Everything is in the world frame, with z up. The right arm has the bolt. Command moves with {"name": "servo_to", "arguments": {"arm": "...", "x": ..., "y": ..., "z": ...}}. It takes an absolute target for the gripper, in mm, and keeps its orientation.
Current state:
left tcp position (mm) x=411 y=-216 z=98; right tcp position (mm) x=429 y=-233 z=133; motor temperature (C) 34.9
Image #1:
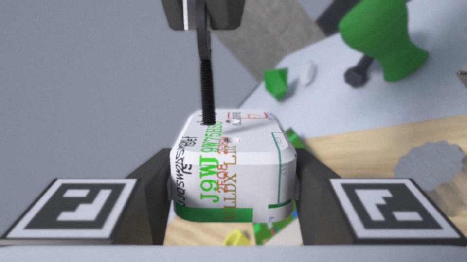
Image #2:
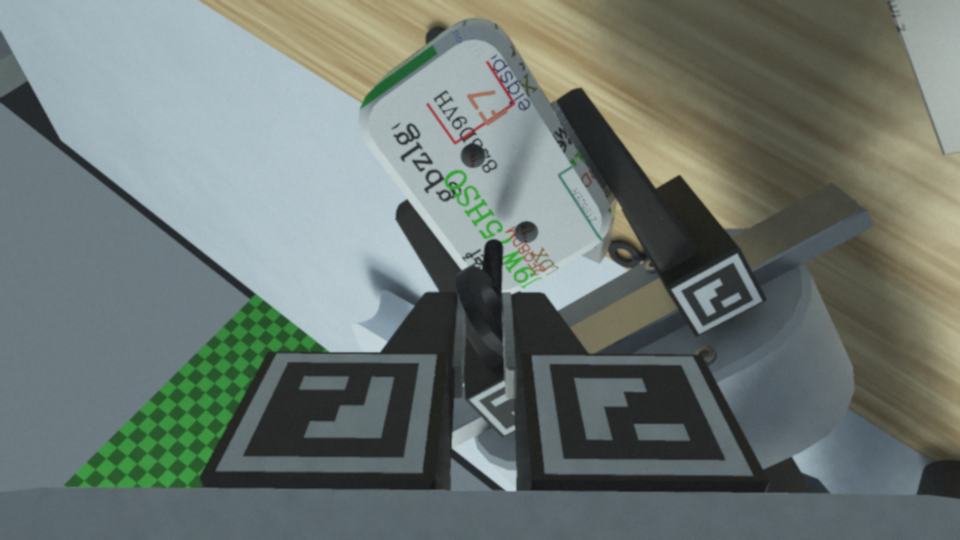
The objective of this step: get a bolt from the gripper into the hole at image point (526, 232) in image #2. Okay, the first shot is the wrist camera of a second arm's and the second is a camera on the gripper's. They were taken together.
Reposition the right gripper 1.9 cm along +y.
{"name": "servo_to", "arguments": {"arm": "right", "x": 429, "y": -214, "z": 133}}
